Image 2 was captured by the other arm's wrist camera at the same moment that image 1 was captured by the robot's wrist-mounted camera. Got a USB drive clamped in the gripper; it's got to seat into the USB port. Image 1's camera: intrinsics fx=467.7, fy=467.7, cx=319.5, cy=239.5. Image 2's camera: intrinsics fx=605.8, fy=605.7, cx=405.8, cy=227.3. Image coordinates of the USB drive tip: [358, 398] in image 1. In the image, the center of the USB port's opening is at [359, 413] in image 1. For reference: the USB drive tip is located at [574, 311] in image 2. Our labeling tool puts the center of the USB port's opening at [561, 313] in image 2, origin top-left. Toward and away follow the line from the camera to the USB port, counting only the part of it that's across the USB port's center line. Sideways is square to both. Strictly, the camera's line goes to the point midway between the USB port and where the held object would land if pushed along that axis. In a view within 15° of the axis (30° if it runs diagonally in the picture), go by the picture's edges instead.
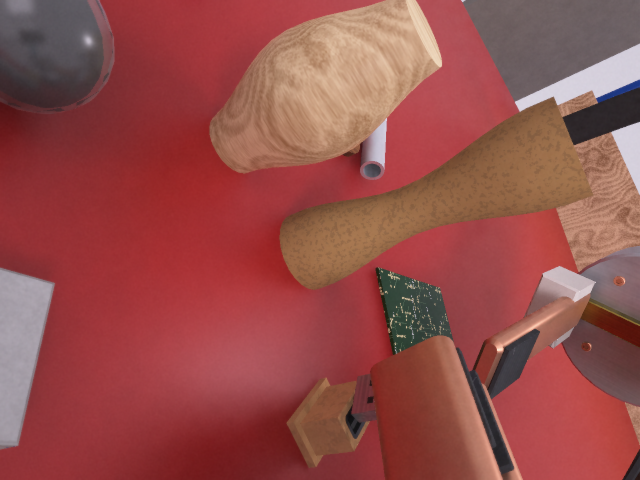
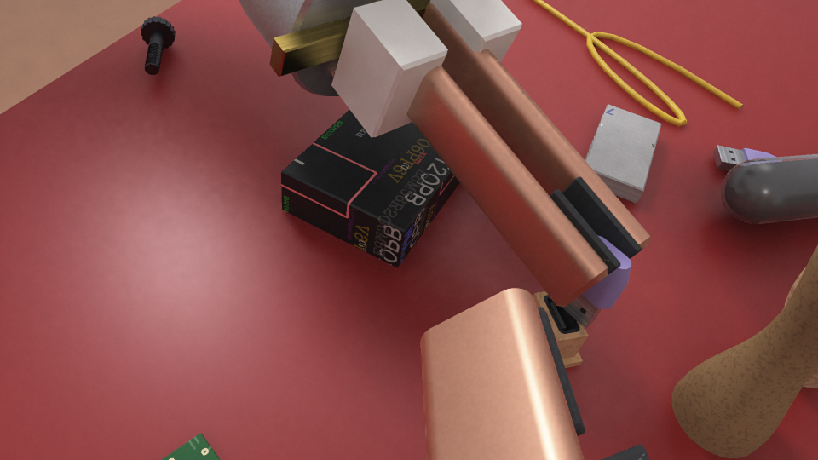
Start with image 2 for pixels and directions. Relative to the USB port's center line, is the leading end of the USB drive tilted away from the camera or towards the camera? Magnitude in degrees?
0°

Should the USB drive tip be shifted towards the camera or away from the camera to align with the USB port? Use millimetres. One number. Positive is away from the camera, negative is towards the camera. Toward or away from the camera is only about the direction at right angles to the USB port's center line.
-2.2

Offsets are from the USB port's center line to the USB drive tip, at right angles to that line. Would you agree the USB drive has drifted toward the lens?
No

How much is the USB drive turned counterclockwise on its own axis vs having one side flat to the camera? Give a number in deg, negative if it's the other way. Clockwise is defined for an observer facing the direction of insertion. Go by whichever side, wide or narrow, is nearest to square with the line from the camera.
-16

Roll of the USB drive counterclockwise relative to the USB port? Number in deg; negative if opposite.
25
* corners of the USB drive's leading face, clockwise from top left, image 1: [356, 375], [365, 384], [359, 423], [350, 414]
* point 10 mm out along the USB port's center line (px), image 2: [571, 294]
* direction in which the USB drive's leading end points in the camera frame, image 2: [-0.13, 0.67, 0.73]
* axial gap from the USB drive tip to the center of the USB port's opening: 1.1 mm
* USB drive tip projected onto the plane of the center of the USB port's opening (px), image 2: [573, 313]
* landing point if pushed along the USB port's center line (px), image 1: [354, 399]
